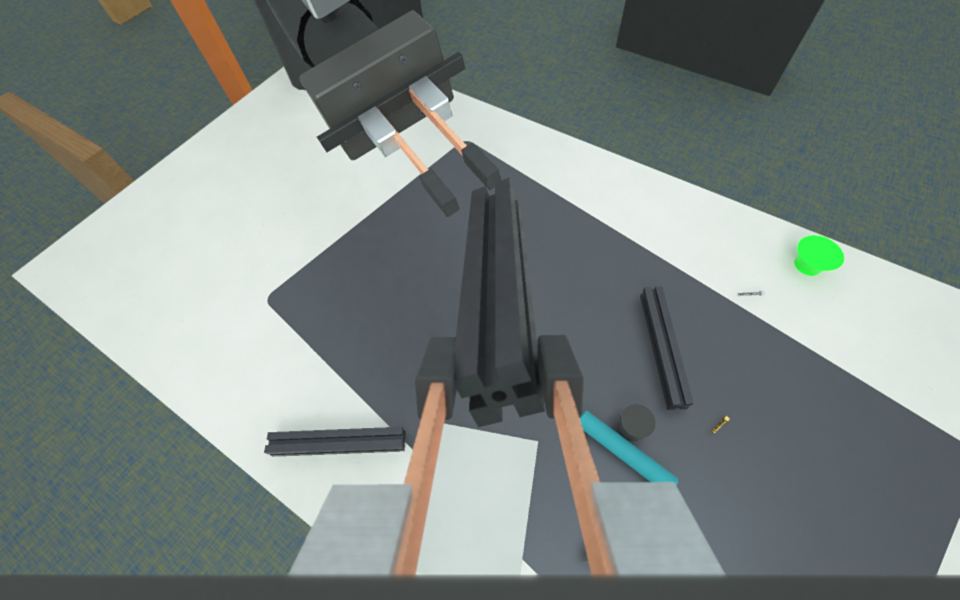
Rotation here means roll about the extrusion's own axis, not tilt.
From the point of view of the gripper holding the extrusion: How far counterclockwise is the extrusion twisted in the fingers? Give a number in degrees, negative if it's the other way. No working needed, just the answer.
+19

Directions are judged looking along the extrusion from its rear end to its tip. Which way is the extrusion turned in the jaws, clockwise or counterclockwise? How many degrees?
19° counterclockwise
